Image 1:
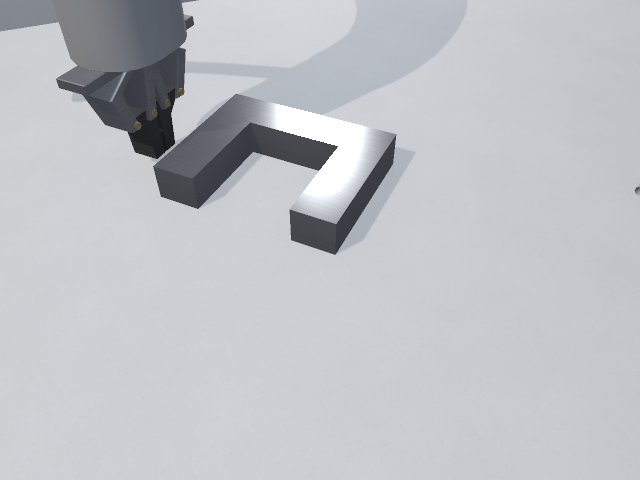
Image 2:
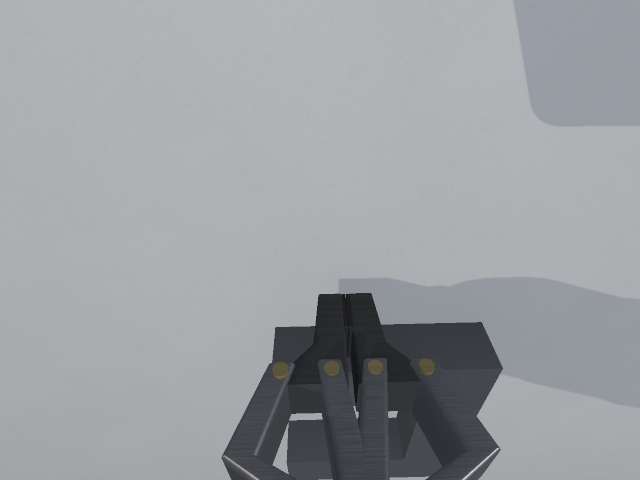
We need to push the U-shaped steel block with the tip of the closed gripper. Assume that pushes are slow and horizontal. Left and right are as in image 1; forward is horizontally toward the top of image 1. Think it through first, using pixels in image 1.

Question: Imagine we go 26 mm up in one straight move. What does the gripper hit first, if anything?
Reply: Path of the gripper's tip: (155, 147) to (146, 112)
Height above the table: 11 mm to 37 mm
Nothing is in the way.
Answer: Nothing
